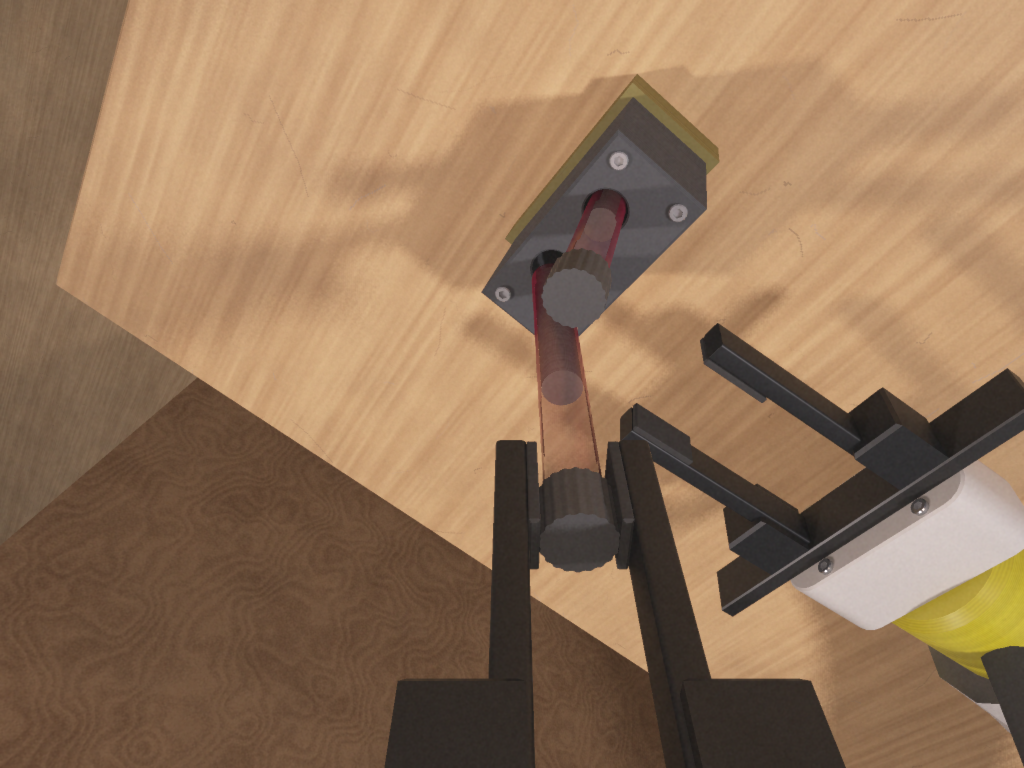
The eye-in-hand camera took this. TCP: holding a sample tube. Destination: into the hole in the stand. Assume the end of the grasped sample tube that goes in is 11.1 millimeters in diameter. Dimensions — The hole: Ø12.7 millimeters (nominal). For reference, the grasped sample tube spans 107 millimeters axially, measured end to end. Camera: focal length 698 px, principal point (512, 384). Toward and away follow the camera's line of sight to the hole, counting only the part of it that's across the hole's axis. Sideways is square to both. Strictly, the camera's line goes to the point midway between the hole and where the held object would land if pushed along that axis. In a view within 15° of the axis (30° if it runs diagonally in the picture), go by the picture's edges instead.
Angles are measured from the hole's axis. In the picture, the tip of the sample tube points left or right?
left
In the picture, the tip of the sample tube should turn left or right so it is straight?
right
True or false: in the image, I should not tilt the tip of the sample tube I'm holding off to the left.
True
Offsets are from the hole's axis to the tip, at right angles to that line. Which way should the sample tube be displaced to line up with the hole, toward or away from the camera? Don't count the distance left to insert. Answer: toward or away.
toward
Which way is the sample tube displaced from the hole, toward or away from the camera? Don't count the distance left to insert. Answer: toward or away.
away
